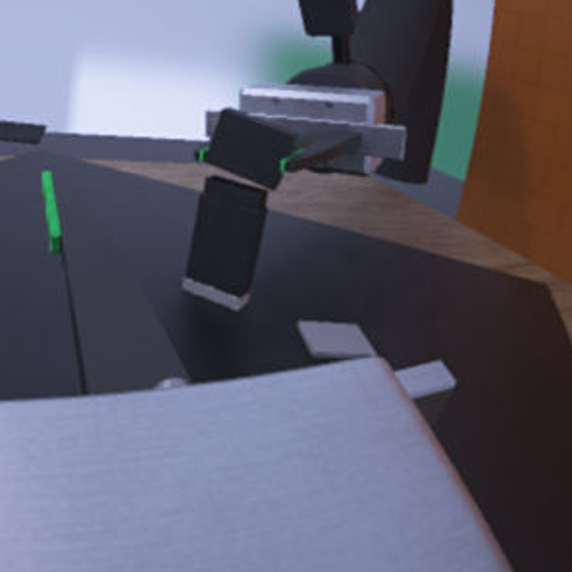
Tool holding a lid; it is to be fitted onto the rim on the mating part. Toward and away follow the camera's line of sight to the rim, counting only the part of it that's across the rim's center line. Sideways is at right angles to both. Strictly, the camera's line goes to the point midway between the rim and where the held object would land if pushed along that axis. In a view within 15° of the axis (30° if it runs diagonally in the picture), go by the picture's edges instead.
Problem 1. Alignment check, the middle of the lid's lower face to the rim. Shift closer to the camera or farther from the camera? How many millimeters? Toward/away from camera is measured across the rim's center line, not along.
Unclear from this view: probably between 11.0 mm closer and 5.0 mm farther. A closer look or another angle would help.
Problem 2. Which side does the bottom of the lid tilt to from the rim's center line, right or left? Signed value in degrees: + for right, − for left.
-10
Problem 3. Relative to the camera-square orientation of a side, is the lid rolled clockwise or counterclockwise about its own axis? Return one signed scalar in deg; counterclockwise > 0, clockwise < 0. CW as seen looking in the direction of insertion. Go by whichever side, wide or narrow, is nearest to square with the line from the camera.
-8
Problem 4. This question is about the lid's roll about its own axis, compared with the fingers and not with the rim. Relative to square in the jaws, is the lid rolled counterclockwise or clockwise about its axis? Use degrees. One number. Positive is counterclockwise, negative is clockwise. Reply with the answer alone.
13
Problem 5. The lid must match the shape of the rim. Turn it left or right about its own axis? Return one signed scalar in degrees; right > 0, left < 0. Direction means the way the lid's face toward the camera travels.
-12
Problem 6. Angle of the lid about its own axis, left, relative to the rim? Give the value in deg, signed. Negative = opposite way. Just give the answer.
-12
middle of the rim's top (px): (237, 183)
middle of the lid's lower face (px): (242, 174)
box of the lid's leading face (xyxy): [203, 157, 279, 191]
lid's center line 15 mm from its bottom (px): (252, 145)
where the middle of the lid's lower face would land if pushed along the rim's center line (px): (240, 182)
